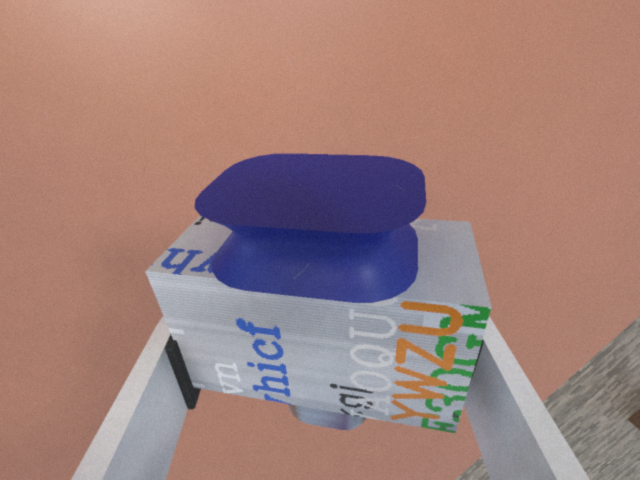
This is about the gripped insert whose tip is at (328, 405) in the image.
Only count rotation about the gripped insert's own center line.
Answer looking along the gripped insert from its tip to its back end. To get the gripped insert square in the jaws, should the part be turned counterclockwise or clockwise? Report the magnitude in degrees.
clockwise, 13°
